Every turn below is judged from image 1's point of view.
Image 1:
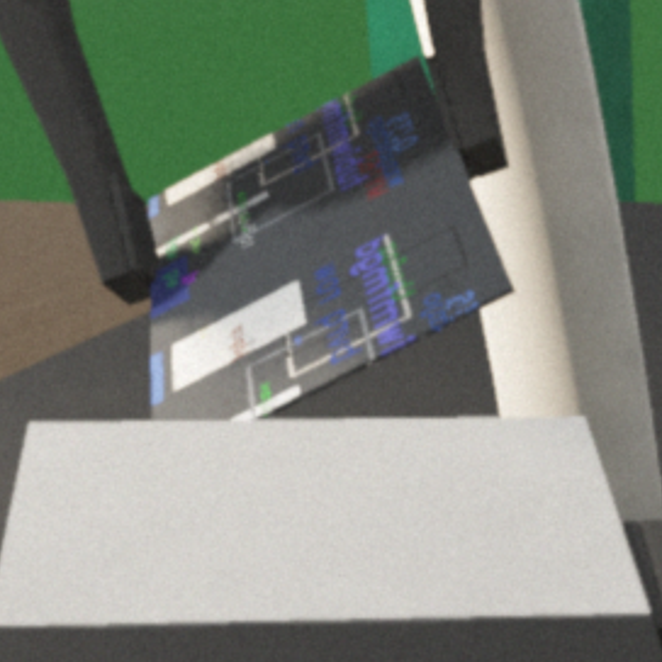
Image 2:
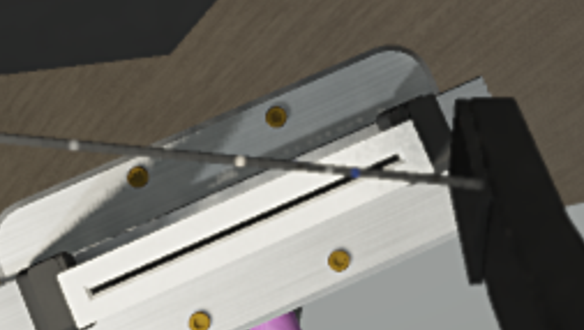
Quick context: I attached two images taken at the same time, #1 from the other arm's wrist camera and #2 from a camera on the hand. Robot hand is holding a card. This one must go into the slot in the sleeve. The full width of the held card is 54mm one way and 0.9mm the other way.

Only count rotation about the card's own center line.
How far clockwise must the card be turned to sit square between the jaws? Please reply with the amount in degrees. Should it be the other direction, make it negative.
6.0
